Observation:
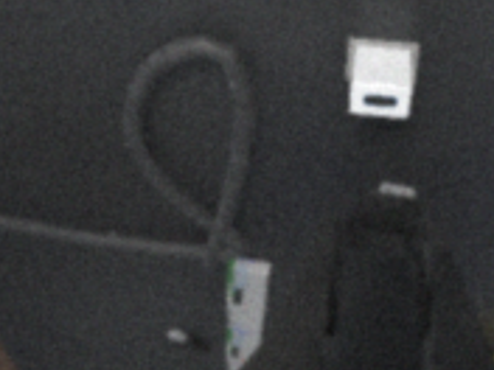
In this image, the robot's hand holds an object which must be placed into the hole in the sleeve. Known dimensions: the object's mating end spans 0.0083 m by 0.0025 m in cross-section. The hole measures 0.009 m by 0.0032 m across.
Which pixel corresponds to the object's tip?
(398,190)
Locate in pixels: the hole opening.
(380,101)
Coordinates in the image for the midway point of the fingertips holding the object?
(380,225)
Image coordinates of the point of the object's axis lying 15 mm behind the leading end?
(384,221)
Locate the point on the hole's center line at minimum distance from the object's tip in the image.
(376,170)
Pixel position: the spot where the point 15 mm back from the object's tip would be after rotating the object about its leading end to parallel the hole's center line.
(397,236)
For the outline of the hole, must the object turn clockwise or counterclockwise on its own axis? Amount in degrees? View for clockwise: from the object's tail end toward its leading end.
0°
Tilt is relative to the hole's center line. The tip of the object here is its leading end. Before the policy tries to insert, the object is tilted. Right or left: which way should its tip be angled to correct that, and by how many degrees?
Left, 11 degrees
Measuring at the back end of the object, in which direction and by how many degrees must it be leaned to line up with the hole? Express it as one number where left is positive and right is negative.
-11°
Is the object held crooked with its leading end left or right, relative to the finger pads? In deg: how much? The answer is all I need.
13° right
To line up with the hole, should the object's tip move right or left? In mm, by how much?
5 mm left
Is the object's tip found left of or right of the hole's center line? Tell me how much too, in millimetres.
5 mm right
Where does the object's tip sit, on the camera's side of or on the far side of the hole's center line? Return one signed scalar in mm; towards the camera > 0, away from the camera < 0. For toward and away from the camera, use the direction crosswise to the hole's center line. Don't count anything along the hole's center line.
-6
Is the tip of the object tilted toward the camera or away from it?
away
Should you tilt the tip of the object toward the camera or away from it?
toward
